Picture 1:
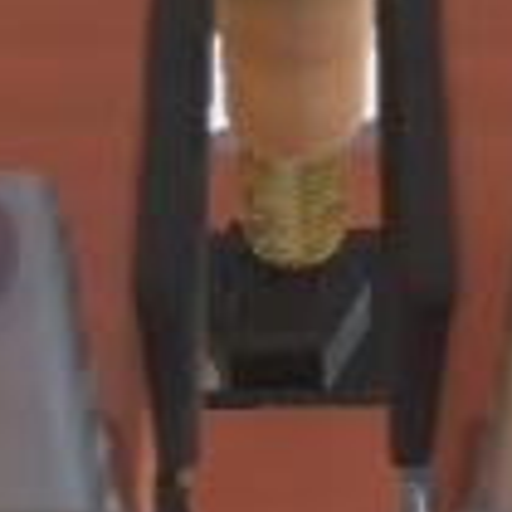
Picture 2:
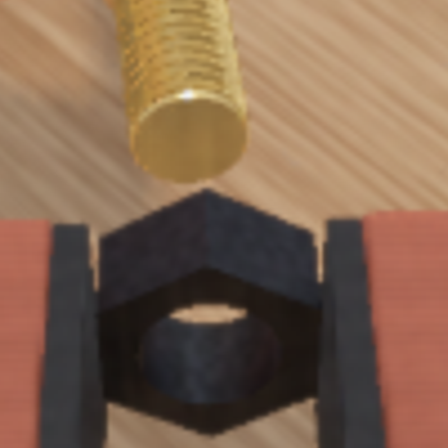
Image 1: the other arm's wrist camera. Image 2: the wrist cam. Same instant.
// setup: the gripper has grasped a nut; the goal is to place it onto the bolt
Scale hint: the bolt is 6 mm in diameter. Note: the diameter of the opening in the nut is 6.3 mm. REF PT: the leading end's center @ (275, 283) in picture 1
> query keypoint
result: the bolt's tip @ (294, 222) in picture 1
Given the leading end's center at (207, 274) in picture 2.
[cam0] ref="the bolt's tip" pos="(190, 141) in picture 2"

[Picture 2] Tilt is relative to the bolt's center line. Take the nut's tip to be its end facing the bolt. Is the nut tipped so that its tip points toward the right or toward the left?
Its tip points toward the right.
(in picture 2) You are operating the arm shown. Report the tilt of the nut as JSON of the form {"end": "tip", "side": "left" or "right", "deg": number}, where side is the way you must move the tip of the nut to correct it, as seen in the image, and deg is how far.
{"end": "tip", "side": "left", "deg": 4.8}
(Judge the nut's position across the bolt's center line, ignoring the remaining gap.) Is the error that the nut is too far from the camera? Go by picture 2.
Yes
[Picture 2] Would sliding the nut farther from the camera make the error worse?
Yes
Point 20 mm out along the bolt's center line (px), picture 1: (294, 368)
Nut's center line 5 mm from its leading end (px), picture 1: (279, 326)
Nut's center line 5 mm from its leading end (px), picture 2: (209, 355)
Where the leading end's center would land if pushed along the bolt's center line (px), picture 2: (191, 159)
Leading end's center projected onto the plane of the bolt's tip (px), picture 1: (274, 222)
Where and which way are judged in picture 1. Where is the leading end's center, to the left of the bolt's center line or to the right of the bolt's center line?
Left
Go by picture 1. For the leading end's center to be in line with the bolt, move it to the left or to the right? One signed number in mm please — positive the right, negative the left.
1.1
